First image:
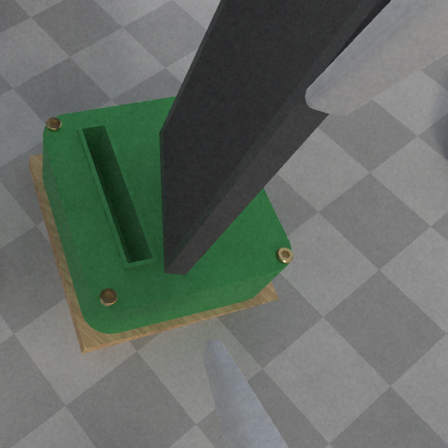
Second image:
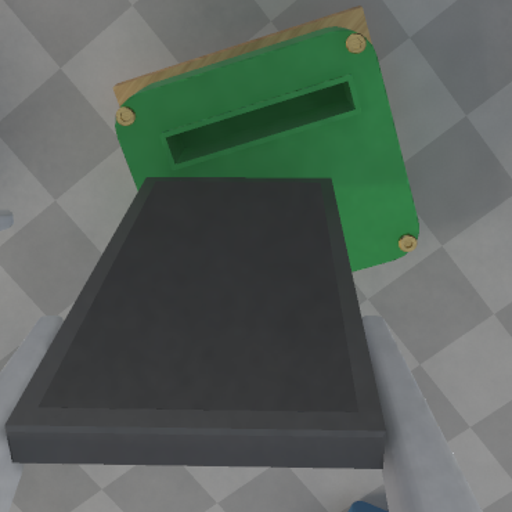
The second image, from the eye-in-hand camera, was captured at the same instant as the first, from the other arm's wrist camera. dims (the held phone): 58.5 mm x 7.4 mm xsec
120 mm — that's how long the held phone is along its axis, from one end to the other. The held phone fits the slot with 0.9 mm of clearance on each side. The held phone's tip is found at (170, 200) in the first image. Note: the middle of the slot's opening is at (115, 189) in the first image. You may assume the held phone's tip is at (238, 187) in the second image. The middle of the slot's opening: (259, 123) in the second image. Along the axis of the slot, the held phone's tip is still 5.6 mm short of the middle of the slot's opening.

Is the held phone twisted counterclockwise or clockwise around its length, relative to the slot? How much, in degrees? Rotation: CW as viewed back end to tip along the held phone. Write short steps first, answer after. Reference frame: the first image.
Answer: Across its tip, its midline runs from (162, 199) to (178, 201)
Matched to the slot, that would run from (163, 201) to (178, 199)
So it's rolled about 17° clockwise
Answer: clockwise, 17°
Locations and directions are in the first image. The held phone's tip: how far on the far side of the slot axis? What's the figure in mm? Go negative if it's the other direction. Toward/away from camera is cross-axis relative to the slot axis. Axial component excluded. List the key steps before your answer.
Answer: Tip at (170, 200), slot at (115, 189)
Gap along the axis ≈ 5.6 mm
Pushed straight in, it lands at (167, 208)
Its miss has a component of 1.0 px toward the camera
Scale that way ≈ 2.24 px/mm
Offset = 1.0 / 2.24 = 0.4 mm
Answer: -0.4
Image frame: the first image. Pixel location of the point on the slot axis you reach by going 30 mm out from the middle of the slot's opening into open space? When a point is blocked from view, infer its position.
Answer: (128, 138)
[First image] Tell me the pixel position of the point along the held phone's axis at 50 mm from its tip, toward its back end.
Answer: (228, 106)
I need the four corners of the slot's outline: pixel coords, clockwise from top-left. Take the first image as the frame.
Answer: (81, 128), (104, 125), (152, 257), (128, 263)
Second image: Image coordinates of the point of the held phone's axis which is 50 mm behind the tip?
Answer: (227, 255)
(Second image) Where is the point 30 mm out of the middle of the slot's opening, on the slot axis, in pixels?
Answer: (258, 142)
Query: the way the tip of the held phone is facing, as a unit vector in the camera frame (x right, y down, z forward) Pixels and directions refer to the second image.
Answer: [0.02, -0.38, 0.92]
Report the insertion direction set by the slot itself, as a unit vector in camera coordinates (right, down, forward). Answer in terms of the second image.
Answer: [0.01, -0.31, 0.95]
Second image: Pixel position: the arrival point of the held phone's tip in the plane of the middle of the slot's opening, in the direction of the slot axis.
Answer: (239, 183)
